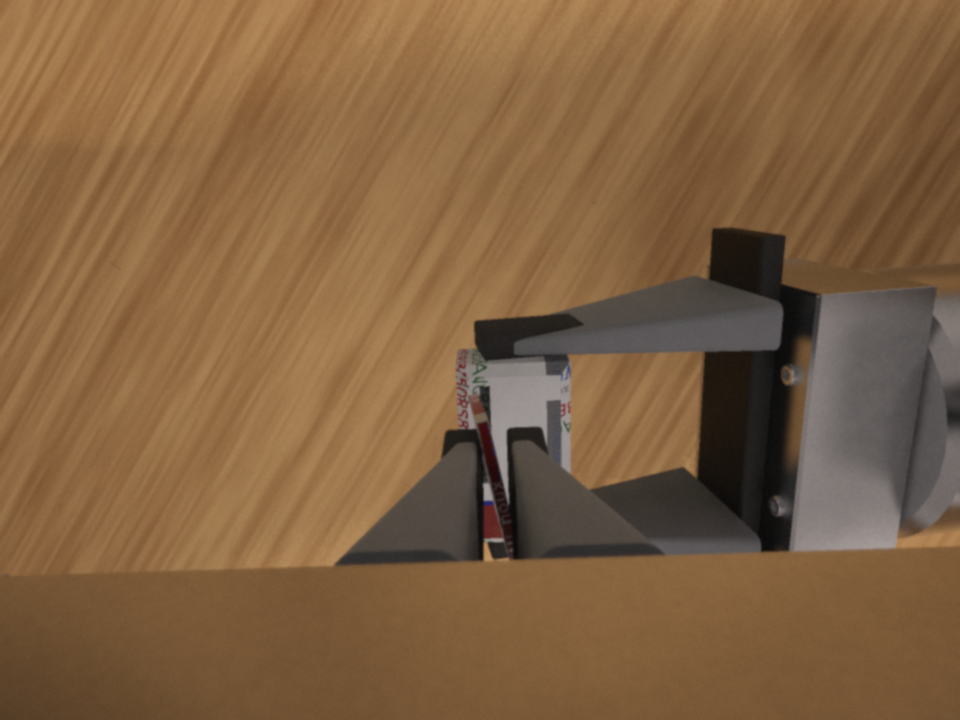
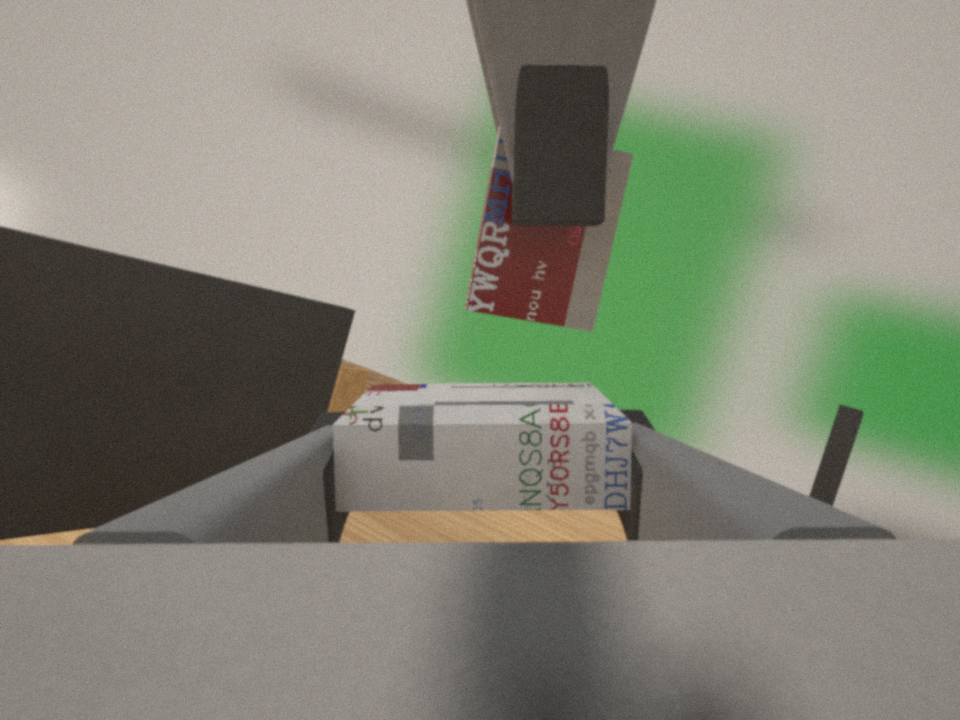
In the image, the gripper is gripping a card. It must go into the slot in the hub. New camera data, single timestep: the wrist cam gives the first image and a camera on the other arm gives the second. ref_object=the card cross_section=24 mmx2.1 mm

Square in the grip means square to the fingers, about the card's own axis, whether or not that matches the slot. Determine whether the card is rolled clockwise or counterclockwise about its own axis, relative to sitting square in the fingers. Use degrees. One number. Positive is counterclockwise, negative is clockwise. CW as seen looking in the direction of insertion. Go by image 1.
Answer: 11.1
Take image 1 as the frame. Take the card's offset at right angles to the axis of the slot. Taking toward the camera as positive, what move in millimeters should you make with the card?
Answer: -2.3 mm
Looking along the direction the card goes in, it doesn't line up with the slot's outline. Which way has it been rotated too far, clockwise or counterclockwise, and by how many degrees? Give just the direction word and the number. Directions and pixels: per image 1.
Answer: counterclockwise 10.7
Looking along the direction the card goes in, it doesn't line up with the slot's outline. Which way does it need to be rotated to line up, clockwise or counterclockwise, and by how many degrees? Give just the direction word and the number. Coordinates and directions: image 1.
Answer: clockwise 10.7
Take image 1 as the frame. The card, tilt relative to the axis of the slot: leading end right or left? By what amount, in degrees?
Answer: 3.9 degrees left
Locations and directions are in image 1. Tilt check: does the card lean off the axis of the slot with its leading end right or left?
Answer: Left
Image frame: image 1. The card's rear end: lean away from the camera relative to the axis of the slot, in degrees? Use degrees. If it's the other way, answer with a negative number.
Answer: -11.4
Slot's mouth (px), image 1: (486, 435)
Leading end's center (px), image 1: (485, 448)
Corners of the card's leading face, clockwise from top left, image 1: (467, 395), (477, 393), (502, 500), (493, 502)
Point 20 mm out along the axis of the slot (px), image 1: (486, 474)
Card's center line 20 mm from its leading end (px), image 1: (493, 472)
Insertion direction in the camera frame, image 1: [0.01, -0.28, 0.96]
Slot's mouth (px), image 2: (517, 386)
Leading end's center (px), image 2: (529, 320)
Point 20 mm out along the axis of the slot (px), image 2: (517, 277)
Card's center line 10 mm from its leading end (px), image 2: (540, 266)
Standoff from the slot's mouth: 12.1 mm
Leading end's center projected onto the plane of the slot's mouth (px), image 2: (529, 386)
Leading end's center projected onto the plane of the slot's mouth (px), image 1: (485, 426)
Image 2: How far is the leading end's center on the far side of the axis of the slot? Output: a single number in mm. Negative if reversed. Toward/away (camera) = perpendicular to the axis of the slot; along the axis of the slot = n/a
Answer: 0.3
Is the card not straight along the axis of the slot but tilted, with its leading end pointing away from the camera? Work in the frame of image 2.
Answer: Yes
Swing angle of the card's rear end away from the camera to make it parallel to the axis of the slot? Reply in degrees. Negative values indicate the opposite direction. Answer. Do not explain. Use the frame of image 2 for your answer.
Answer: 3.6
